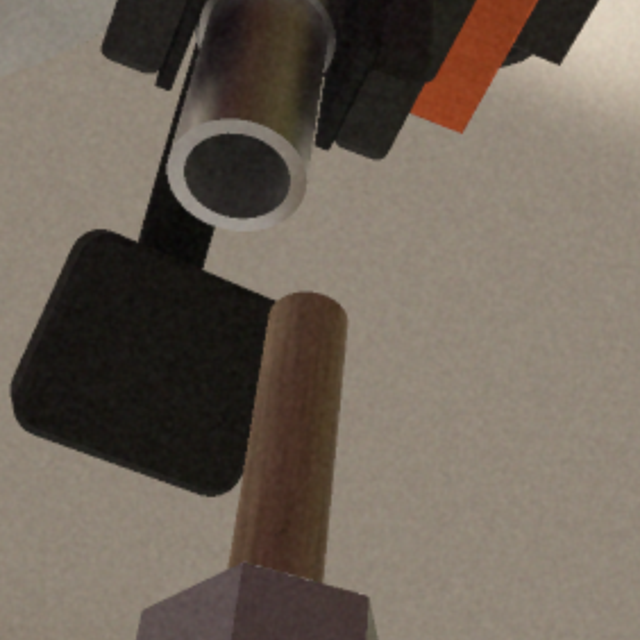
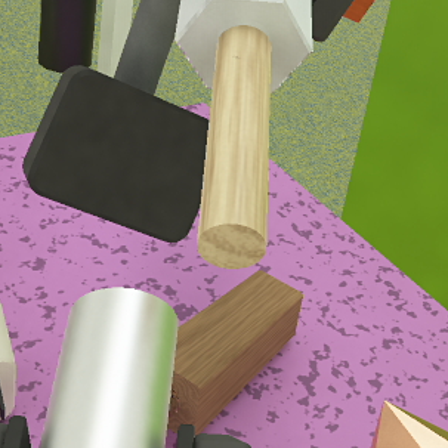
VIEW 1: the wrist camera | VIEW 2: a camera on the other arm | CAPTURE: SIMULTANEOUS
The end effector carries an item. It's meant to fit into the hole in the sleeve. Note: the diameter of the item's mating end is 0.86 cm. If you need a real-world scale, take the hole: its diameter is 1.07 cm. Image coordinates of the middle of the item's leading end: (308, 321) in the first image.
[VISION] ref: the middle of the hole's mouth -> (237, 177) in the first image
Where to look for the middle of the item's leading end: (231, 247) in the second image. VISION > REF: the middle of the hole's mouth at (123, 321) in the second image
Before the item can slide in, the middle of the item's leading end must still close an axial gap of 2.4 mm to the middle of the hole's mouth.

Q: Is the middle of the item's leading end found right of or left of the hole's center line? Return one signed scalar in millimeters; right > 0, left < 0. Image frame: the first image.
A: 9.8

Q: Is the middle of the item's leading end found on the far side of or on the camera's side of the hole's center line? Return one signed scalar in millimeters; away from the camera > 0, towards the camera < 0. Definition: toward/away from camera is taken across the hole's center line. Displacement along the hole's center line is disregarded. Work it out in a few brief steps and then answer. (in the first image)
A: The first image: tip at (308, 321), hole at (237, 177)
The second image: tip at (231, 247), hole at (123, 321)
Let g be the gap along the axis, d the offset away from the first image's camera, and s the offset to the right in the first image
s ≈ 9.8 mm
In the first image it looks 13.7 mm out along the axis: 0.6 g + 0.8 d - 0.05 s = 13.7
In the second image it looks 10.3 mm out along the axis: 0.82 g + 0.56 d - 0.06 s = 10.3
Solving: g = 2.4 mm, d = 15.9 mm
Answer: 15.9

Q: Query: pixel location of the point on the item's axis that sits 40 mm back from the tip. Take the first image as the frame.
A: (268, 633)

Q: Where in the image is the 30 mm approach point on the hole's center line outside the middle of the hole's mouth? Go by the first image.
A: (192, 386)

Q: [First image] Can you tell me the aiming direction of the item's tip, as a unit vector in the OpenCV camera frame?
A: [-0.02, -0.64, 0.76]

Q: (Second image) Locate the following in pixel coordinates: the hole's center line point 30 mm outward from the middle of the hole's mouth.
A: (151, 158)

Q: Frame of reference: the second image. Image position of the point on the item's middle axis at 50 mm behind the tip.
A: (246, 12)

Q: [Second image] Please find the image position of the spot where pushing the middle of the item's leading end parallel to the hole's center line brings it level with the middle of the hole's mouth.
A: (230, 262)

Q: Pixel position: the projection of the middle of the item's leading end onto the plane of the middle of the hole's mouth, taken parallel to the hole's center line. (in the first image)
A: (310, 306)

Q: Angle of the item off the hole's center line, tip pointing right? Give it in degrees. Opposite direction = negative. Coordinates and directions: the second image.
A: 0
